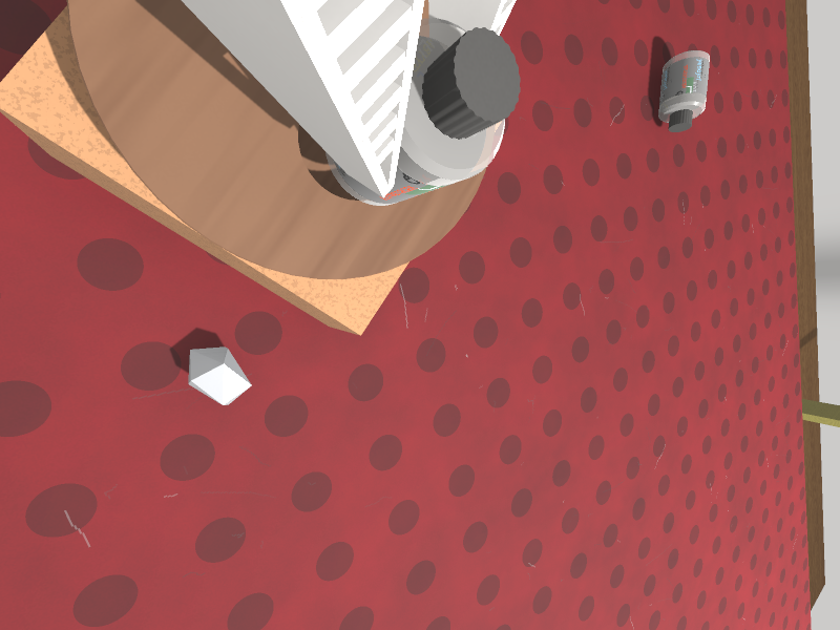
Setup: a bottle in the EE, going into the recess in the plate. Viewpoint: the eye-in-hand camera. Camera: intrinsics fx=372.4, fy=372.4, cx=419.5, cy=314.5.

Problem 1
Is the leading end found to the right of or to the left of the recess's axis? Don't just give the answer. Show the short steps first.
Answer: Leading end at [373, 153], recess at [353, 145]
Gap along the axis ≈ 4.2 mm
Pushed straight in, it lands at [369, 156]
Its miss has a component of 16.6 px to the right
Scale that way ≈ 2.84 px/mm
Offset = 16.6 / 2.84 = 5.8 mm
So: right
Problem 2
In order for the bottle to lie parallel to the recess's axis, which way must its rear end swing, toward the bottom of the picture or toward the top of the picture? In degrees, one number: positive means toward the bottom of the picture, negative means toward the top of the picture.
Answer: +3
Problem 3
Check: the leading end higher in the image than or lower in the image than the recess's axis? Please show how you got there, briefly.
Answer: Leading end at [373, 153], recess at [353, 145]
Gap along the axis ≈ 4.2 mm
Pushed straight in, it lands at [369, 156]
Its miss has a component of 9.0 px toward the bottom of the picture
Scale that way ≈ 3.09 px/mm
Offset = 9.0 / 3.09 = 2.9 mm
So: lower
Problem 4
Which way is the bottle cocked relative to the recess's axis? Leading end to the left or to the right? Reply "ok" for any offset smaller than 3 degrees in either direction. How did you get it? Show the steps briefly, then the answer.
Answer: Leading end at [373, 153]
50 mm back along its center line: [462, 93]
If it were straight, that would be at [447, 101]
The difference has a component of 15.6 px to the right
At about 4.0 px/mm, that's 15.6 / 4.0 = 3.9 mm
Its rear end leans asin(3.9 / 50) = 4° that way, so its leading end points to the left
So: left
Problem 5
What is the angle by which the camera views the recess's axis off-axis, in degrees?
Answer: 21
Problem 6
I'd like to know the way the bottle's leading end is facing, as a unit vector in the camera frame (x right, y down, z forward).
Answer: [-0.50, -0.11, 0.86]
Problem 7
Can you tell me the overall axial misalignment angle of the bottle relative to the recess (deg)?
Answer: 5
